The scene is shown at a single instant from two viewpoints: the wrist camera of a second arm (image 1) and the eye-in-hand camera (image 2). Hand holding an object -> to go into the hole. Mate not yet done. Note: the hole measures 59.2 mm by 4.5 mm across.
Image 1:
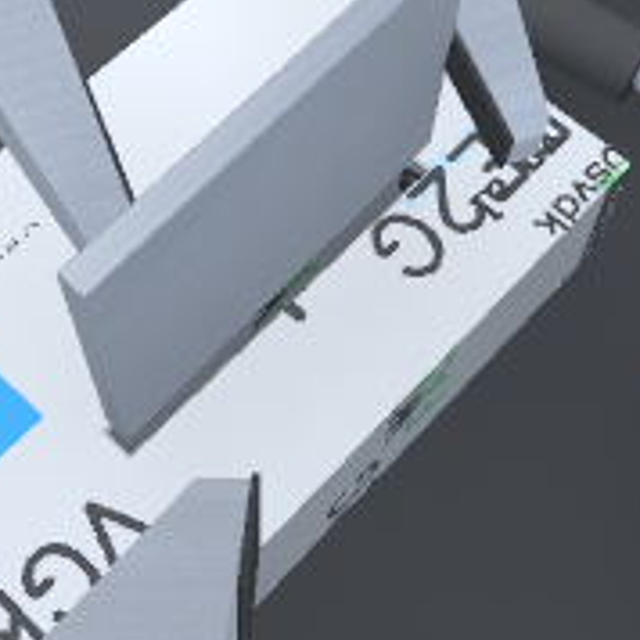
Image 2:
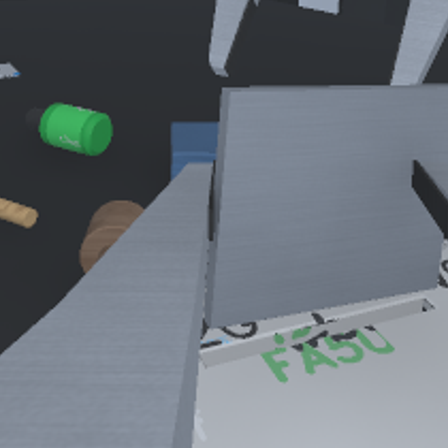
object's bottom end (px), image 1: (275, 275)
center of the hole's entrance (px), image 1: (275, 294)
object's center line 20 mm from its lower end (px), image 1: (276, 212)
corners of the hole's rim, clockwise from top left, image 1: (106, 431), (404, 150), (428, 169), (130, 454)
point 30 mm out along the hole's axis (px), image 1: (276, 183)
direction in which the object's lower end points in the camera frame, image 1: [-0.02, 0.42, 0.91]
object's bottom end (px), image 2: (328, 303)
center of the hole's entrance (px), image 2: (326, 327)
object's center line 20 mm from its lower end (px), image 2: (338, 217)
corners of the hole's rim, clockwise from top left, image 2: (199, 351), (423, 295), (436, 306), (207, 365)
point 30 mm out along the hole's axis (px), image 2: (338, 203)
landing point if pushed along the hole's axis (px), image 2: (326, 326)
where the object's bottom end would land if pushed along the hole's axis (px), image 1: (275, 295)
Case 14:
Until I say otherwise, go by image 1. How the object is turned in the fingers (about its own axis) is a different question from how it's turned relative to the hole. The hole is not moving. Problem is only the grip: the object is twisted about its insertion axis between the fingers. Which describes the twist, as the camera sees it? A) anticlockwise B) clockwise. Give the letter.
A
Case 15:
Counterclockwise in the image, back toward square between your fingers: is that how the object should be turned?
No
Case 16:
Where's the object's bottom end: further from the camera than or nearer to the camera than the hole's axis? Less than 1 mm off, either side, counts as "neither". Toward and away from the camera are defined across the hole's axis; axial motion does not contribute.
neither
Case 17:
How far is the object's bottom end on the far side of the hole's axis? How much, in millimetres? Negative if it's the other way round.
0
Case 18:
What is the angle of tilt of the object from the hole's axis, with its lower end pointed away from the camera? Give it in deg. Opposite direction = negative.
4
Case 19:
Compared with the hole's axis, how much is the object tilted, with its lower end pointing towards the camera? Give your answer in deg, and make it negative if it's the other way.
-4
